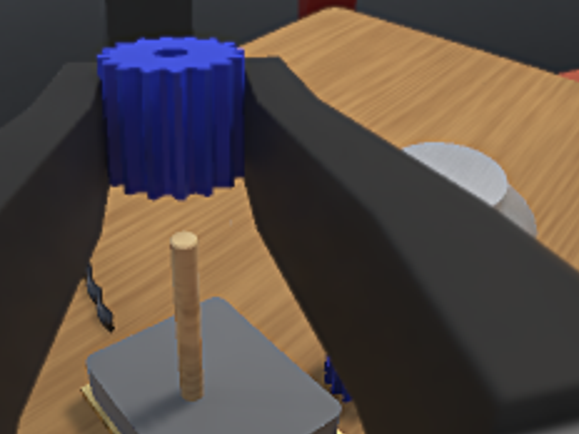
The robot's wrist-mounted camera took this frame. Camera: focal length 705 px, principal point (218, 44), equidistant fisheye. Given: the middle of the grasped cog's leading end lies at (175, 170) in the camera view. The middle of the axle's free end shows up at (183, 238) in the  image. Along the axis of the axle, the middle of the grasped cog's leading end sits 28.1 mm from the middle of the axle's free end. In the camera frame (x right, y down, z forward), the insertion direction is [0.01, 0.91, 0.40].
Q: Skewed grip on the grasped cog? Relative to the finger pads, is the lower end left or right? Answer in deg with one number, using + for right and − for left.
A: 0
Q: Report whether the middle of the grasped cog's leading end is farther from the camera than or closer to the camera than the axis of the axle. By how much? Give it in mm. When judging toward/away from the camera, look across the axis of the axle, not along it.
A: closer, 13.7 mm
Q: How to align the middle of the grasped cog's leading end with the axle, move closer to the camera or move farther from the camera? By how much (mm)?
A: farther, 13.7 mm
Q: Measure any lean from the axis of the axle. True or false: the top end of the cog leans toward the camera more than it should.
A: False
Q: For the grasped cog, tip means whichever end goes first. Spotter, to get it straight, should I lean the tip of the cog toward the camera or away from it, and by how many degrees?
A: Away from the camera, 11°
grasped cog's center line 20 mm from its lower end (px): (171, 69)
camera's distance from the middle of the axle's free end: 16.3 cm
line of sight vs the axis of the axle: 51 degrees
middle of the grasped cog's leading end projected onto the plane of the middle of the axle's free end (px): (181, 278)
